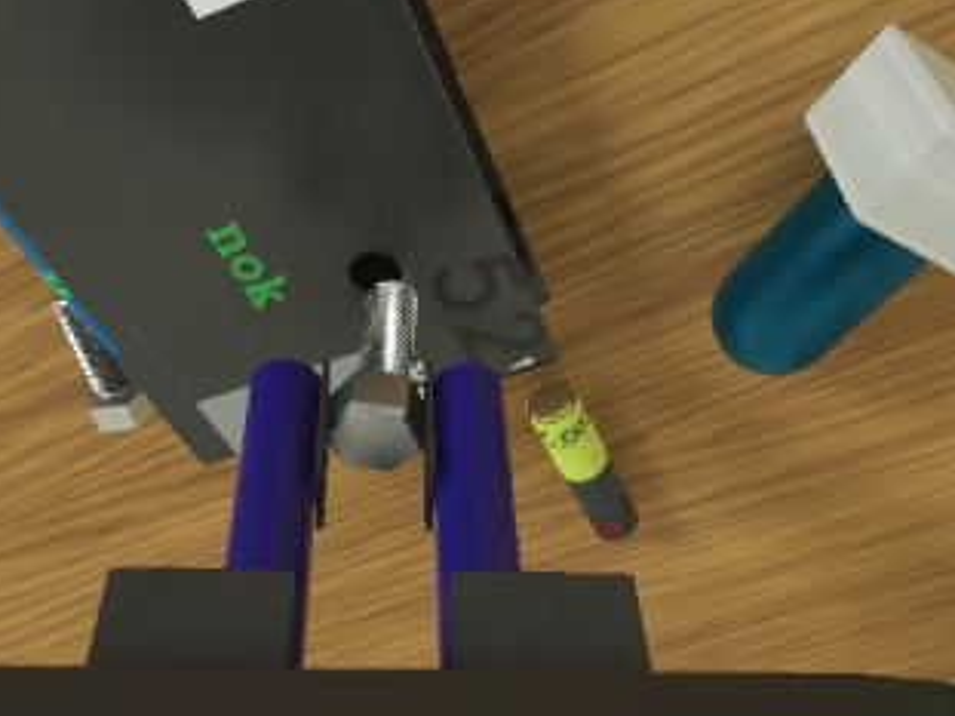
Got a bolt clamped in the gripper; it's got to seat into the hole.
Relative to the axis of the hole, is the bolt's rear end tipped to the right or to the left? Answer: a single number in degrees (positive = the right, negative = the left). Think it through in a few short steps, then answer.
Tip at [393, 299]
30 mm back along its center line: [374, 436]
If it were straight, that would be at [392, 442]
The difference has a component of 17.6 px to the left
At about 7.37 px/mm, that's 17.6 / 7.37 = 2.4 mm
Its rear end leans asin(2.4 / 30) = 5° that way, so its tip points to the right
Final answer: -5
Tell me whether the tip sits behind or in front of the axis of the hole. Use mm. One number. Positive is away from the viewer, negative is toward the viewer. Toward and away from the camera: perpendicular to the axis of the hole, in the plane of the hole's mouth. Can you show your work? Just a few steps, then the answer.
Tip at [393, 299], hole at [375, 277]
Gap along the axis ≈ 6.5 mm
Pushed straight in, it lands at [393, 273]
Its miss has a component of 3.9 px toward the viewer
Scale that way ≈ 4.85 px/mm
Offset = 3.9 / 4.85 = 0.8 mm
Final answer: -0.8
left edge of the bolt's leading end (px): [368, 298]
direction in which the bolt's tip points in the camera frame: [0.06, -0.67, 0.74]
